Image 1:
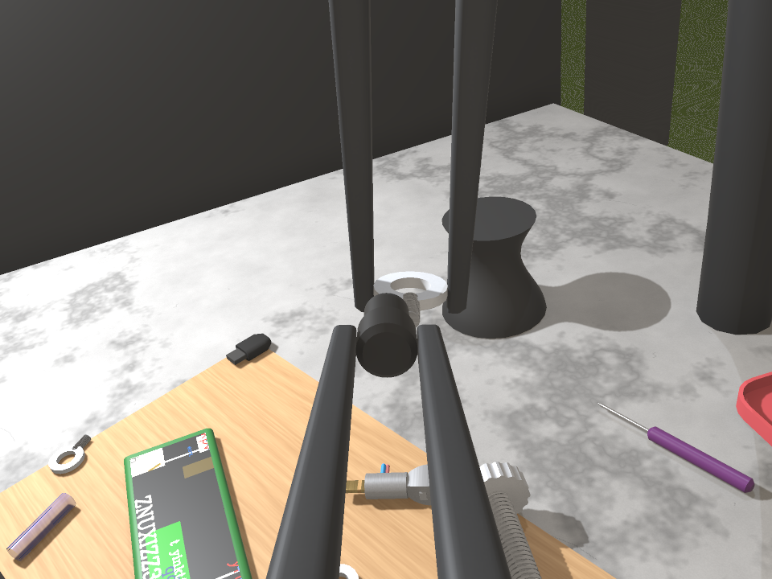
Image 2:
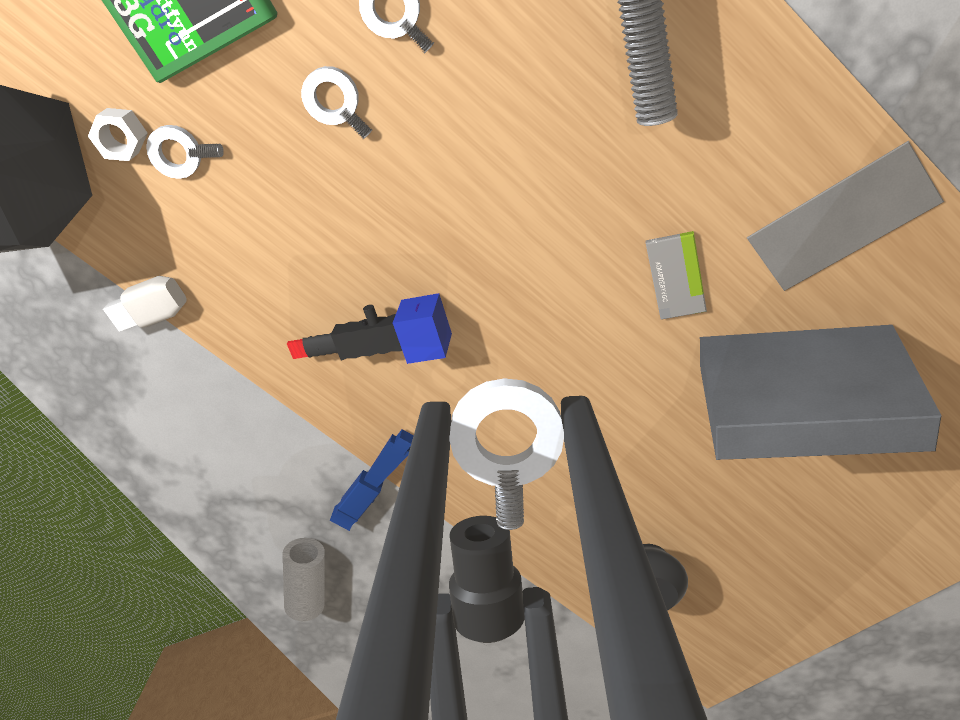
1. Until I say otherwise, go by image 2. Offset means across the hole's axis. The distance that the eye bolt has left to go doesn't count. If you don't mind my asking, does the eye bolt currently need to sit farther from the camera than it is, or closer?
closer
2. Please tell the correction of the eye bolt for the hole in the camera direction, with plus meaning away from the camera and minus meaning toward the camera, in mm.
-2 mm
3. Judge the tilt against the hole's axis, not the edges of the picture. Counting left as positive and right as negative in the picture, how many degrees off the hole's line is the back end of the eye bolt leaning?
-2.6°
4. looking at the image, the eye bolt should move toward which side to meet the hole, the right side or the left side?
the left side
